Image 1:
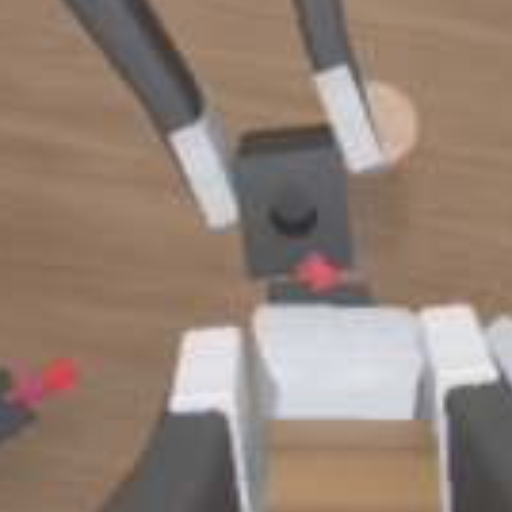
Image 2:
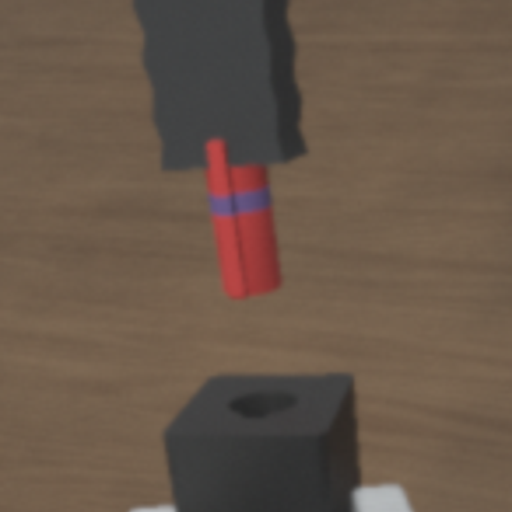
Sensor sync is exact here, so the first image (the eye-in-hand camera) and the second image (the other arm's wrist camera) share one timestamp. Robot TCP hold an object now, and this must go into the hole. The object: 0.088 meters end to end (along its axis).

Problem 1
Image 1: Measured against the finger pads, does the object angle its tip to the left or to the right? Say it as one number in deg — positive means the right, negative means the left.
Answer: -2
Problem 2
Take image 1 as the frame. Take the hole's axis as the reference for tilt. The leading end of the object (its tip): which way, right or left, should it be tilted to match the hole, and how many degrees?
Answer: Right, 2°
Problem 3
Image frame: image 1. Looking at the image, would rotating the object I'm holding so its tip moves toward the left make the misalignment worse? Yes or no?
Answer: Yes
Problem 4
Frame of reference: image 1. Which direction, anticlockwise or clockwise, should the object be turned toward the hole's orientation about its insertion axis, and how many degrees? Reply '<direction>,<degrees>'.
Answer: anticlockwise,9
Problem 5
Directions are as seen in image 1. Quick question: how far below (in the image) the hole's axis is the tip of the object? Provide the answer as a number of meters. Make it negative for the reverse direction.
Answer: 0.009
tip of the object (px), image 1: [313, 282]
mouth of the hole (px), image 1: [293, 215]
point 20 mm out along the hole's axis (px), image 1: [293, 239]
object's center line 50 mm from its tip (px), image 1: [330, 376]
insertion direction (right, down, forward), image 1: [-0.09, -0.31, 0.95]
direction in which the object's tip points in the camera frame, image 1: [-0.12, -0.31, 0.94]
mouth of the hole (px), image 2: [263, 402]
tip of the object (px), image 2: [253, 289]
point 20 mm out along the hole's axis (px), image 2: [245, 241]
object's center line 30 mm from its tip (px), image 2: [217, 33]
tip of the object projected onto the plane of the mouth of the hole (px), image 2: [263, 378]
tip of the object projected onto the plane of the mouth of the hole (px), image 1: [312, 265]
